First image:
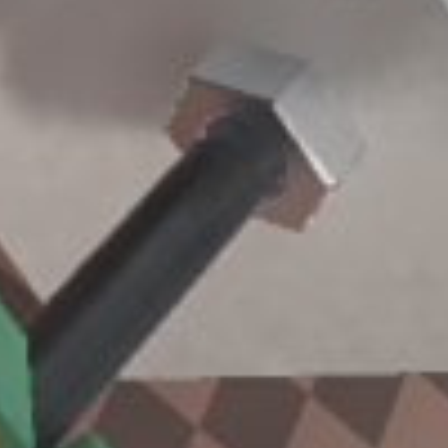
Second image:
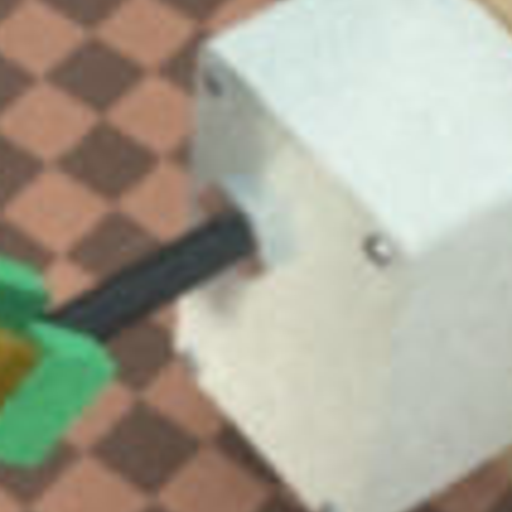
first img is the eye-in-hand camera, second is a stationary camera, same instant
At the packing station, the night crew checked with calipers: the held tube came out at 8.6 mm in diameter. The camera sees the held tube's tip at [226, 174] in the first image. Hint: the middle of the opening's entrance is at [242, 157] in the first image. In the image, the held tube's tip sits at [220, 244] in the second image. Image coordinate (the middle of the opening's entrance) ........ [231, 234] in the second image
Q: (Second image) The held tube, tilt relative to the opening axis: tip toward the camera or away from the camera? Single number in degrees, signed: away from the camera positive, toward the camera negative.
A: 0
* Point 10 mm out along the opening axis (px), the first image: [182, 225]
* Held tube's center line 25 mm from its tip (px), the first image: [63, 358]
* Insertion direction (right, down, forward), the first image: [0.64, -0.56, 0.53]
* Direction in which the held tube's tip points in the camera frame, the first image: [0.64, -0.56, 0.53]
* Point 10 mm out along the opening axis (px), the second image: [179, 263]
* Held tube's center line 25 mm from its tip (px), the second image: [90, 319]
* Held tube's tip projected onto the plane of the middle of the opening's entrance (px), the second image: [231, 238]
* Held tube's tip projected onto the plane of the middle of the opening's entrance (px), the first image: [239, 160]
